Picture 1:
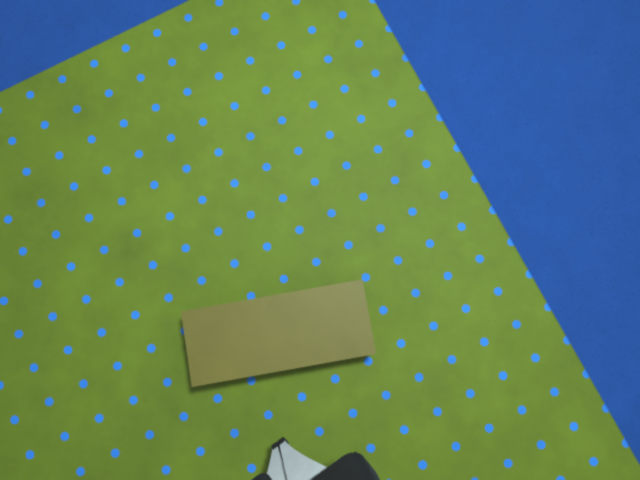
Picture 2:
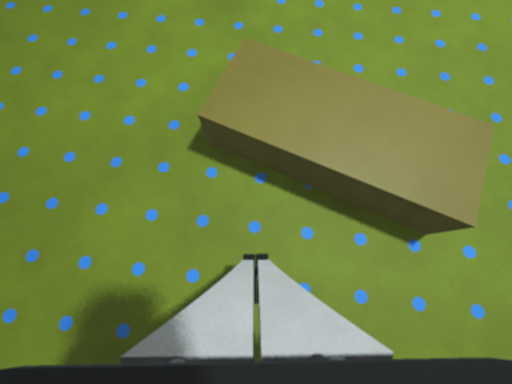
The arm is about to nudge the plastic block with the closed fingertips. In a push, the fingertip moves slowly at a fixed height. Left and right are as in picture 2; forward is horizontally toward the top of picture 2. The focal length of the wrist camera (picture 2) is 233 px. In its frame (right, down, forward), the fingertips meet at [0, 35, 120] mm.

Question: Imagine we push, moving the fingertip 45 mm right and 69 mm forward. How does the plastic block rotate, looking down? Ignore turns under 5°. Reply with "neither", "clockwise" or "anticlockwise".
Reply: neither

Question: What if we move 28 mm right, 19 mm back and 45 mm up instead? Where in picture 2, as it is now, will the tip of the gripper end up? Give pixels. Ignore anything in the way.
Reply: [345, 324]
